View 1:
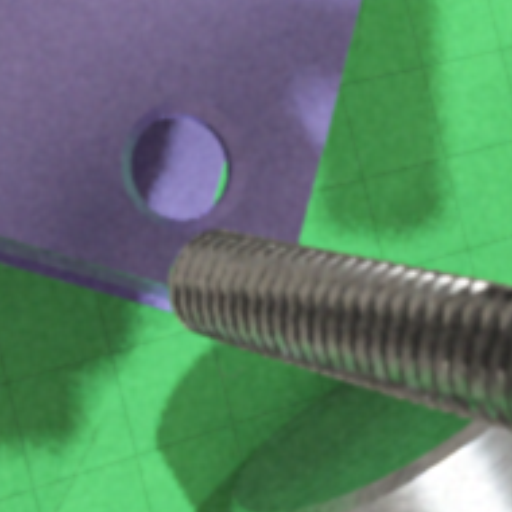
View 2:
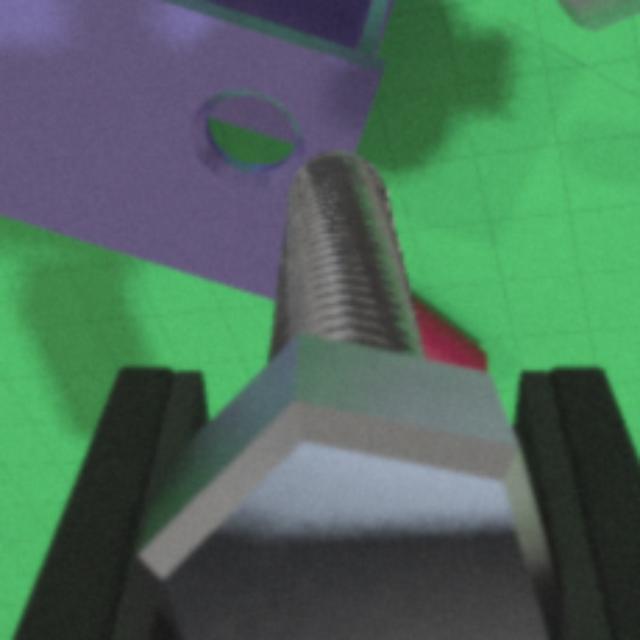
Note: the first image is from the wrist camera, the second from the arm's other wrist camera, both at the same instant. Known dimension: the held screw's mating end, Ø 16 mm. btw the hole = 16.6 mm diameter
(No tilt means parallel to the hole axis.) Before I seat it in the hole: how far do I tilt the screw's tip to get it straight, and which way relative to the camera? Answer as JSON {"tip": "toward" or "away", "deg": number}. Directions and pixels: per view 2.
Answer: {"tip": "toward", "deg": 21}
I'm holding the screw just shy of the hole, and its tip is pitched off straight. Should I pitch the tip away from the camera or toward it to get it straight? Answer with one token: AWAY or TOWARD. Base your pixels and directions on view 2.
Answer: TOWARD
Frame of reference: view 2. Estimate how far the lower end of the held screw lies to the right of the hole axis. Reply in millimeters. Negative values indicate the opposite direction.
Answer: 18
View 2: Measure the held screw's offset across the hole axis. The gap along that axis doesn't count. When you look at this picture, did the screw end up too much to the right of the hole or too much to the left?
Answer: right
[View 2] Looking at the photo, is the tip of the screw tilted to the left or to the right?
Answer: To the left.
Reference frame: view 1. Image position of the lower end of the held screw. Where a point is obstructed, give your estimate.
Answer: (209, 282)
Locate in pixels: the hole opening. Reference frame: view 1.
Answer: (185, 165)
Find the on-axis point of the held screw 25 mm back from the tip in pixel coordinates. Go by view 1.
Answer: (326, 310)
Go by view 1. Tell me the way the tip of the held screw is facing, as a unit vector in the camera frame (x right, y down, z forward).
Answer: [-0.64, -0.08, 0.76]
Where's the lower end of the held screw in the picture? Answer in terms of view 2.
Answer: (338, 196)
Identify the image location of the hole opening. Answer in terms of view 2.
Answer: (247, 140)
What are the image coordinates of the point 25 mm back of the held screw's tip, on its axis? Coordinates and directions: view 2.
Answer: (341, 254)
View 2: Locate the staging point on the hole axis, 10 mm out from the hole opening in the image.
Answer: (232, 173)
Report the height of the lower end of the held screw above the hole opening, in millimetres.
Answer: 13
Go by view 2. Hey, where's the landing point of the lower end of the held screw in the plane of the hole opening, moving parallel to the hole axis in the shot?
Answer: (349, 151)
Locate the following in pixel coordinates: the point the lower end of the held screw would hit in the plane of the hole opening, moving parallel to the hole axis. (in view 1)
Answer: (183, 283)
